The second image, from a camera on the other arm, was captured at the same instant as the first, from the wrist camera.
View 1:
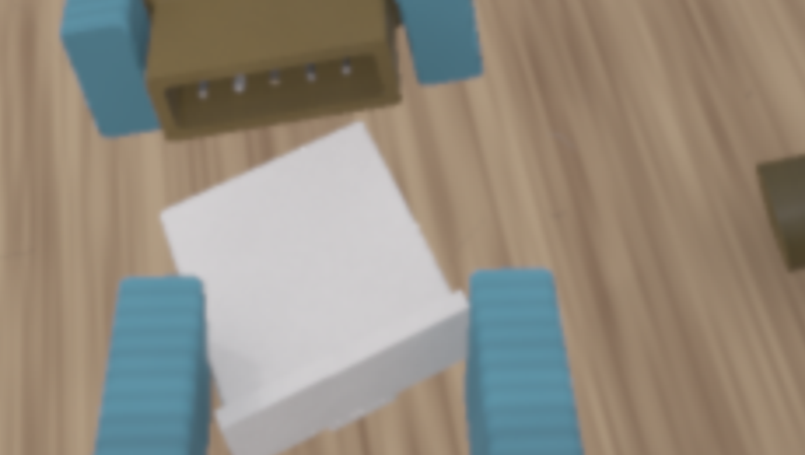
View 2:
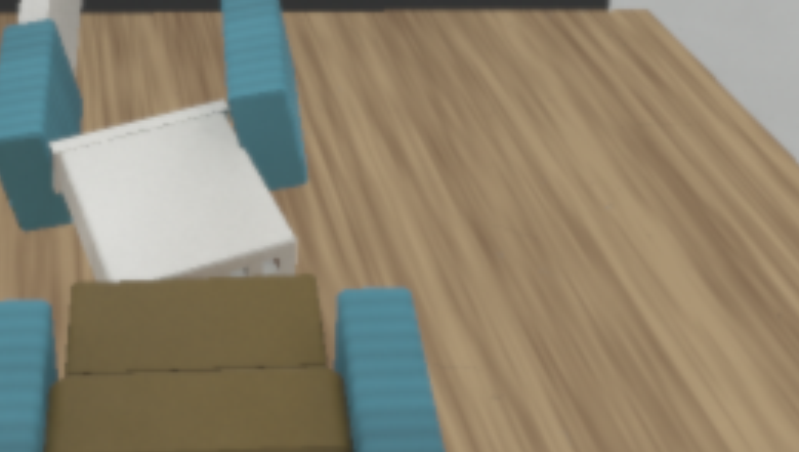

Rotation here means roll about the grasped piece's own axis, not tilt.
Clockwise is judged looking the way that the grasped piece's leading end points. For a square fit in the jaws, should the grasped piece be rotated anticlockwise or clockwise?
clockwise

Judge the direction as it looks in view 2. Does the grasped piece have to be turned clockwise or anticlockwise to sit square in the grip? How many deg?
anticlockwise, 13°

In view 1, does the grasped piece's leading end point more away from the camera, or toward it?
away

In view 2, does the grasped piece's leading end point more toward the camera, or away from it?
toward

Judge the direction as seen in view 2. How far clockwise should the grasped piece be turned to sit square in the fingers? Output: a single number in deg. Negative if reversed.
-13

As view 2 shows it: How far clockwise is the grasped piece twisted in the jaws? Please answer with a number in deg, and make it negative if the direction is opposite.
13
